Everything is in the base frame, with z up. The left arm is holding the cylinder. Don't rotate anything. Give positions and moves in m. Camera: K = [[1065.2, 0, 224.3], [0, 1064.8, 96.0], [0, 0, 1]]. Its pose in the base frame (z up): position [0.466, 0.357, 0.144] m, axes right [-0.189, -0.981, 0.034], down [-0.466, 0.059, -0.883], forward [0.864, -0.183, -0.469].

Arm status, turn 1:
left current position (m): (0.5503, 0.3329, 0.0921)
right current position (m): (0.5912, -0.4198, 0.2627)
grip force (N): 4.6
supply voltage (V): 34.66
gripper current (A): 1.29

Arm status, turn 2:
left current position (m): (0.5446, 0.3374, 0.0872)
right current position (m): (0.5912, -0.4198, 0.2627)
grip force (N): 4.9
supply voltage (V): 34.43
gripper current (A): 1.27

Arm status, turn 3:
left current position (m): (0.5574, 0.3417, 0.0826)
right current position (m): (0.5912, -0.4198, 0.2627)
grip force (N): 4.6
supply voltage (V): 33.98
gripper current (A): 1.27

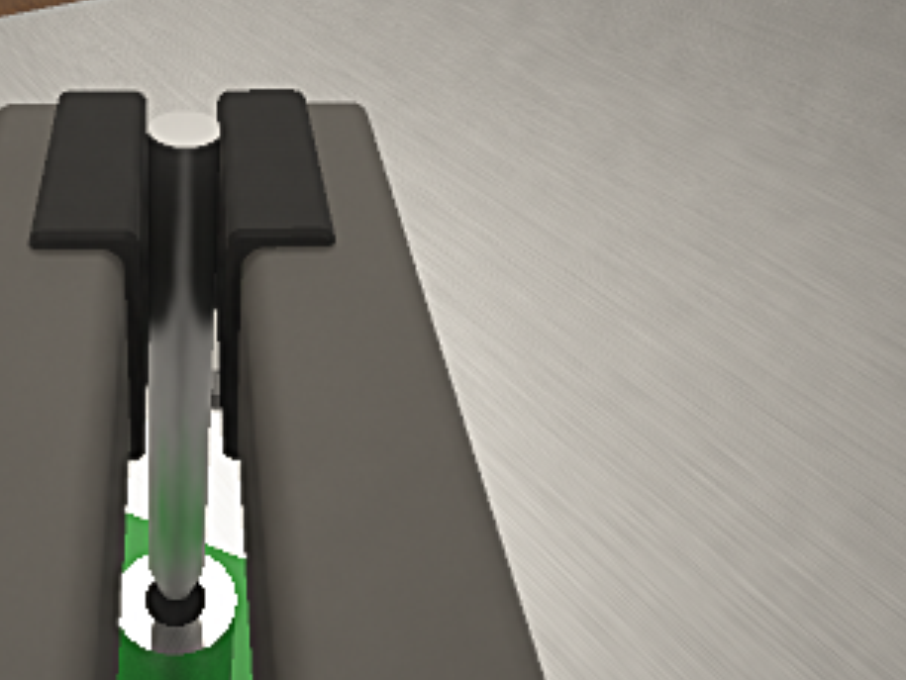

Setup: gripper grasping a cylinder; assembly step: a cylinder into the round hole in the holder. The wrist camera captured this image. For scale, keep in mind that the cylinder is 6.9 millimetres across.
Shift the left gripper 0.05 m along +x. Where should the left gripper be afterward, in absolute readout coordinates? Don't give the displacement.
(0.6074, 0.3417, 0.0826)
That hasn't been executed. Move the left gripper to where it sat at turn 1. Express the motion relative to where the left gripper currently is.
(-0.0071, -0.0088, 0.0095)
